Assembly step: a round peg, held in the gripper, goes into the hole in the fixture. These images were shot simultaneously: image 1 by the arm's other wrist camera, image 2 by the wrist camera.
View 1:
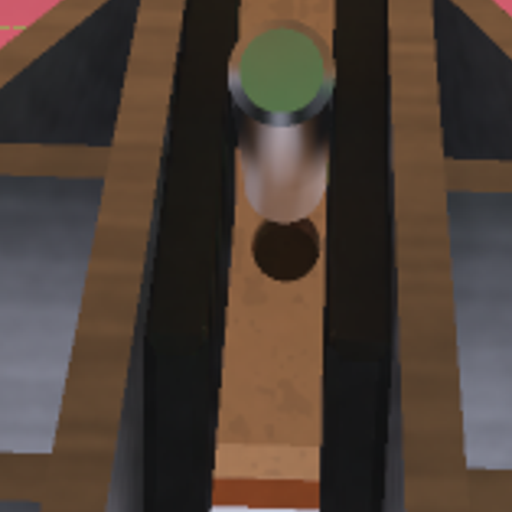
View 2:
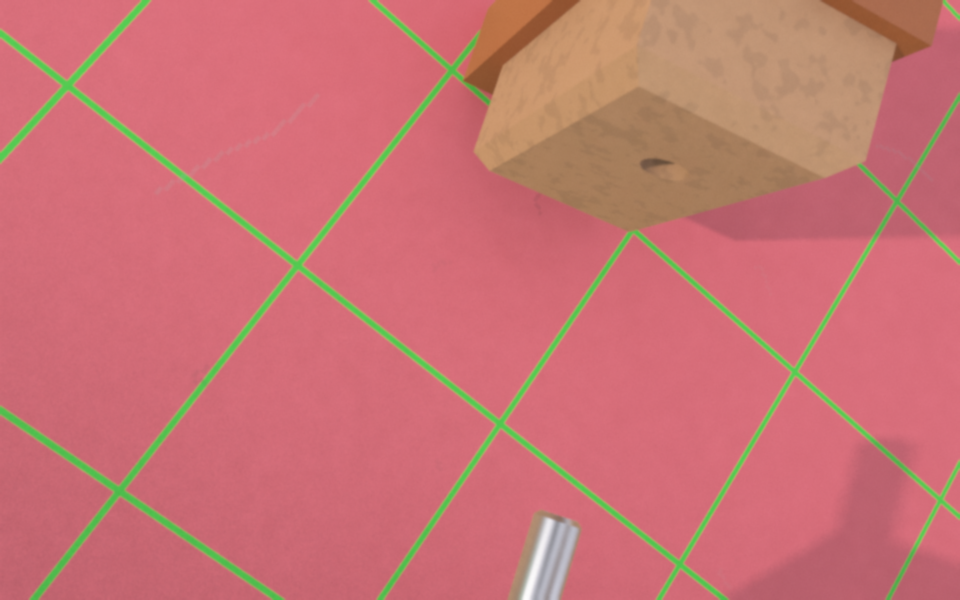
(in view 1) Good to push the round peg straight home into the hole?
Yes. It's lined up and straight, so push it straight in.
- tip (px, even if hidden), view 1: (284, 182)
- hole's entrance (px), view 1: (286, 245)
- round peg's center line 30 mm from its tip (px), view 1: (282, 86)
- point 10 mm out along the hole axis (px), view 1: (285, 228)
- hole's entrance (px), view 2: (664, 169)
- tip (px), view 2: (559, 515)
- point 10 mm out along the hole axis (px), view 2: (633, 271)
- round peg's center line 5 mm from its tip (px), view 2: (542, 573)
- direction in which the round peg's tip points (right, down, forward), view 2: [0.31, -0.93, 0.17]
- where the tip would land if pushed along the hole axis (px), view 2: (664, 169)
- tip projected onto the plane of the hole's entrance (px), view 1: (286, 246)
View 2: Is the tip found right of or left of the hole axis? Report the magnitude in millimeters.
0 mm
